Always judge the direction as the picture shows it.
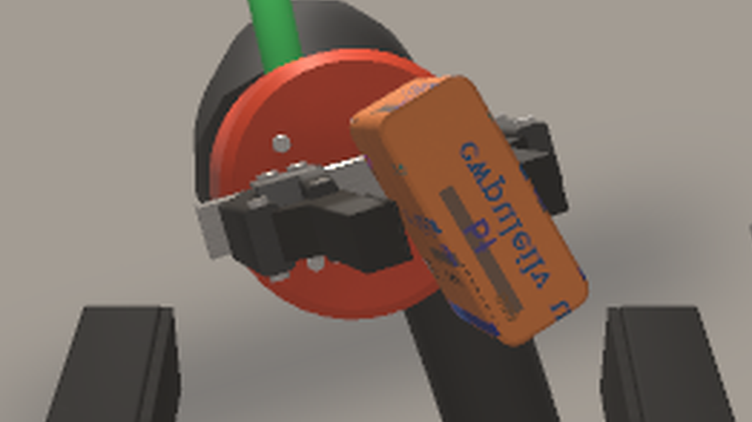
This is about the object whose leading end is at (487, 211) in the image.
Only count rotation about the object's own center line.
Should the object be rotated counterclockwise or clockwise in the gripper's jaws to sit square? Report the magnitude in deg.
15° clockwise
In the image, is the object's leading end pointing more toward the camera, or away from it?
toward
